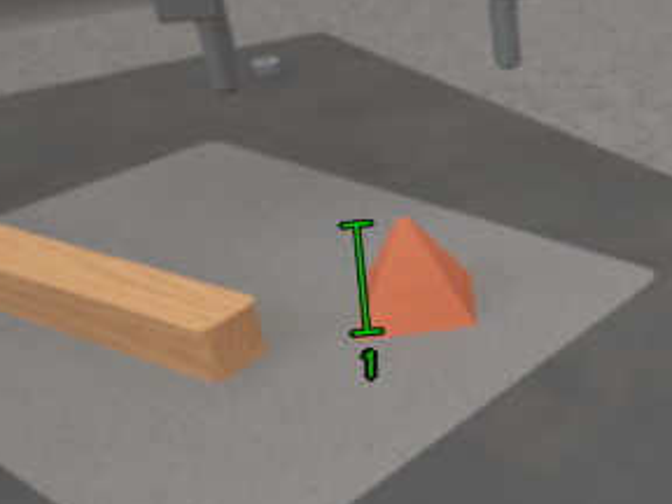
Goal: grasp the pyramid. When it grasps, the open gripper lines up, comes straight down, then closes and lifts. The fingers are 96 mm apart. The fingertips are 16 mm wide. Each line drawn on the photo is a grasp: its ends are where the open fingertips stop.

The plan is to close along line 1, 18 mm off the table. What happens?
A finger catches its edge, and pushes it aside.
